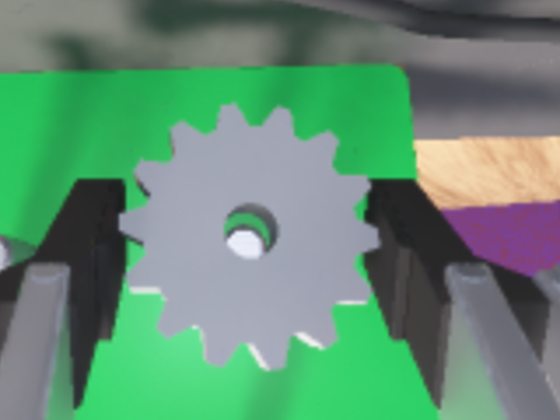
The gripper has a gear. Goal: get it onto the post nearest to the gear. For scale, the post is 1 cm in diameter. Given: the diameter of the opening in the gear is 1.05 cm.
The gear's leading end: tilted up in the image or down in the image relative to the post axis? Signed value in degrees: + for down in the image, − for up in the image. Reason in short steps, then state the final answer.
Leading end at [243, 237]
10 mm back along its center line: [249, 232]
If it were straight, that would be at [246, 233]
The difference has a component of 1.2 px up in the image
At about 5.12 px/mm, that's 1.2 / 5.12 = 0.2 mm
Its rear end leans asin(0.2 / 10) = 1° that way, so its leading end points down in the image
=> +1
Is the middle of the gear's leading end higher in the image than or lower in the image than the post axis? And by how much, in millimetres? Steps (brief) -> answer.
Leading end at [243, 237], post at [244, 247]
Gap along the axis ≈ 1.4 mm
Pushed straight on, it lands at [243, 238]
Its miss has a component of 9.5 px up in the image
Scale that way ≈ 4.79 px/mm
Offset = 9.5 / 4.79 = 2.0 mm
=> 2.0 mm higher
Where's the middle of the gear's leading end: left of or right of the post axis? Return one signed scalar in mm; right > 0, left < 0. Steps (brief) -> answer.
Leading end at [243, 237], post at [244, 247]
Gap along the axis ≈ 1.4 mm
Pushed straight on, it lands at [243, 238]
Its miss has a component of 0.5 px left
Scale that way ≈ 4.7 px/mm
Offset = 0.5 / 4.7 = 0.1 mm
=> -0.1
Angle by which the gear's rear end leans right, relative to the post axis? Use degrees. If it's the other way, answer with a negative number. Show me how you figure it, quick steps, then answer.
Leading end at [243, 237]
10 mm back along its center line: [249, 232]
If it were straight, that would be at [246, 233]
The difference has a component of 2.3 px right
At about 5.04 px/mm, that's 2.3 / 5.04 = 0.5 mm
Its rear end leans asin(0.5 / 10) = 3° that way, so its leading end points left
=> +3
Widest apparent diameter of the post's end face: 35 px
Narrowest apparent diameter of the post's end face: 34 px
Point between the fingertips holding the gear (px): [245, 220]
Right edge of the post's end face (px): [261, 247]
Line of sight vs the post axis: 5 degrees
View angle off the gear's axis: 8 degrees
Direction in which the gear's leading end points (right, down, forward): [-0.05, 0.30, 0.95]
